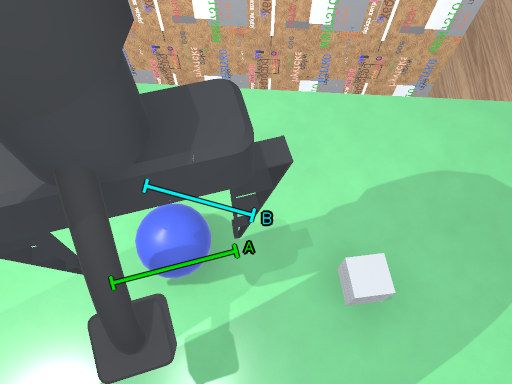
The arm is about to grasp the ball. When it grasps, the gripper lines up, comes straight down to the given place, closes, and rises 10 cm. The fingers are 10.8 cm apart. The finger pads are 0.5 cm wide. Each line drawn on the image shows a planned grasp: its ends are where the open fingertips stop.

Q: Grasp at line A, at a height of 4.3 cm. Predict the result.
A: It slips out as the fingers close.
